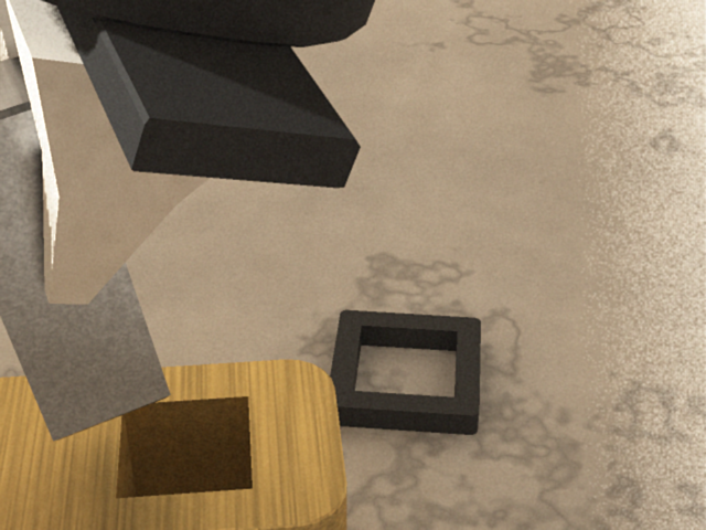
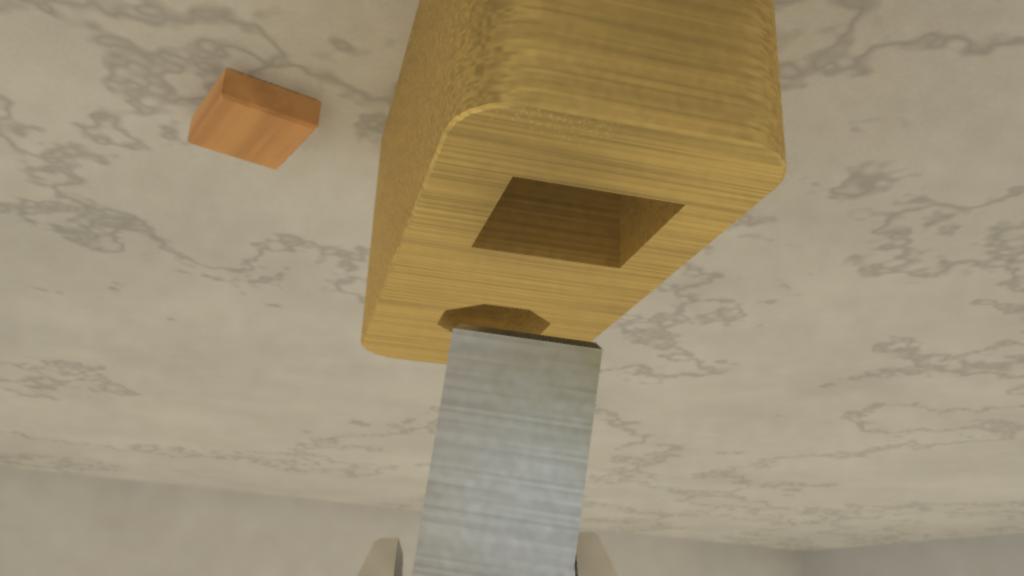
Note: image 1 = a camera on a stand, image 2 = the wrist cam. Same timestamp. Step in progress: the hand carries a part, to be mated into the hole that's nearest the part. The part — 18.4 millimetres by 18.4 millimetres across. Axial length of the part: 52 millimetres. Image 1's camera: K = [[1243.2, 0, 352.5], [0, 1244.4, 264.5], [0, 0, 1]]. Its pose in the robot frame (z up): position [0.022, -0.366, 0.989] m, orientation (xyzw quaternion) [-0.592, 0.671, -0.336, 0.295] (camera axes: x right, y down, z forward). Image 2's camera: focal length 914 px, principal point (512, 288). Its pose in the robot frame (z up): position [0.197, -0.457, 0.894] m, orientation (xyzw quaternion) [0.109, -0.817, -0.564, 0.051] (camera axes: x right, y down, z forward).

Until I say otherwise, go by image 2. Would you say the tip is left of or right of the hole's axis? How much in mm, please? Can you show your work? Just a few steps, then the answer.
Tip at (529, 343), hole at (571, 227)
Gap along the axis ≈ 11.9 mm
Pushed straight in, it lands at (532, 260)
Its miss has a component of 38.1 px left
Scale that way ≈ 7.65 px/mm
Offset = 38.1 / 7.65 = 5.0 mm
So: 5.0 mm left
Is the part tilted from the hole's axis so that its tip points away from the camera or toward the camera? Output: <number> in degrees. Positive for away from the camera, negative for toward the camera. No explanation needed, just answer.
-9
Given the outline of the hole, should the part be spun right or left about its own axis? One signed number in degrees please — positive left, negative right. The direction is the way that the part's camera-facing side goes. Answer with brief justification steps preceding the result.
Across its tip, its midline runs from (467, 335) to (593, 352)
Matched to the hole, that would run from (468, 332) to (589, 355)
So it's rolled about 17° left
So: -17
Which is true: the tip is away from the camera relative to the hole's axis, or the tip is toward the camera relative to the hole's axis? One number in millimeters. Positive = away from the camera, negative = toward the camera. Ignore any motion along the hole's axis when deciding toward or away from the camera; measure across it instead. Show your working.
Image 2: tip at (529, 343), hole at (571, 227)
Image 1: tip at (101, 388), hole at (185, 445)
Let g be the gap along the axis, d the offset away from image 2's camera, and s the offset to the right in image 2
s ≈ -5.0 mm
In image 2 it looks 15.4 mm out along the axis: 0.91 g + 0.42 d + 0.01 s = 15.4
In image 1 it looks -11.8 mm across the axis (right is positive): -0.98 d + 0.21 s = -11.8
Solving: g = 11.9 mm, d = 11.0 mm
So: +11.0
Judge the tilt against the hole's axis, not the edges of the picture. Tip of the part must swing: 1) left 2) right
1
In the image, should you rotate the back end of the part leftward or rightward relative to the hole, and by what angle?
Rightward, 7°
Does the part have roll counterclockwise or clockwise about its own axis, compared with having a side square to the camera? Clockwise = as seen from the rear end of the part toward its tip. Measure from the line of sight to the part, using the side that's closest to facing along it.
Counterclockwise
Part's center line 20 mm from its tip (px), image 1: (61, 285)
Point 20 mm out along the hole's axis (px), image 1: (174, 350)
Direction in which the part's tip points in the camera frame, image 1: [0.18, 0.82, 0.55]
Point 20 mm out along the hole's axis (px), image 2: (569, 382)
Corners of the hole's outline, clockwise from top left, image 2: (512, 176), (685, 204), (619, 268), (471, 247)
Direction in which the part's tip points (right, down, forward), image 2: [0.15, -0.97, 0.21]
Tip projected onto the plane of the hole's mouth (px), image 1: (110, 443)
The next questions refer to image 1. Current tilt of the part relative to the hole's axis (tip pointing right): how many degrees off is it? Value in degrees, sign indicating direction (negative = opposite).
+9
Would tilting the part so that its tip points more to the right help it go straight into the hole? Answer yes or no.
no
